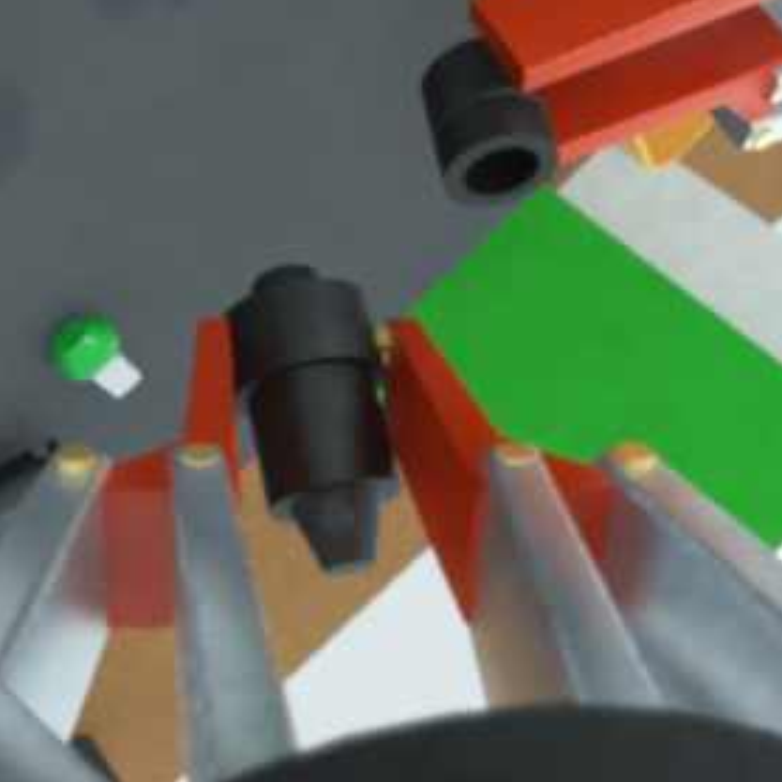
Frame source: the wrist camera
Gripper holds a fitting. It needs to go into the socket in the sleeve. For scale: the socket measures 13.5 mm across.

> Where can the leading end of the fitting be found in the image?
[284, 281]

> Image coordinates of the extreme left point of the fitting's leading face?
[252, 290]

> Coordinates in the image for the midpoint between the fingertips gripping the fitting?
[306, 370]

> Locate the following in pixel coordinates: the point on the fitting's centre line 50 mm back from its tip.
[343, 536]

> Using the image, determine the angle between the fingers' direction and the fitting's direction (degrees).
43.5 deg

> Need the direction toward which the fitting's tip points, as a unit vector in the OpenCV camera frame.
[-0.17, -0.90, 0.41]

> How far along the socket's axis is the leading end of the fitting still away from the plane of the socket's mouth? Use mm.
7.3 mm

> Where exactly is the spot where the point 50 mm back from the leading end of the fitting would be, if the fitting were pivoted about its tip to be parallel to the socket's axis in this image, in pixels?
[320, 535]

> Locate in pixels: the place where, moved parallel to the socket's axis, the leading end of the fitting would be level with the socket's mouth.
[280, 249]

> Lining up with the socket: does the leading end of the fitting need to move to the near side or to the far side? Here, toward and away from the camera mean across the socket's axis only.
Near side

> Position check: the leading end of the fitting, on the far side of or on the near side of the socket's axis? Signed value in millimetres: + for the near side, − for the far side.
-8.4

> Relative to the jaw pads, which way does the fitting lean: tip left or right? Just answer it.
Left

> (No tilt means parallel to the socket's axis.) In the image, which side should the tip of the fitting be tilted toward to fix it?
Right

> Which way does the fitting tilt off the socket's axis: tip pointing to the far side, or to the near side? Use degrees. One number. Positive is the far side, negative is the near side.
-4.1

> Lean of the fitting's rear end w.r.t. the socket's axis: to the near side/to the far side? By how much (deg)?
Far side, 4.1 deg

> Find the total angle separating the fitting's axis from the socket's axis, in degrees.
5.7 deg
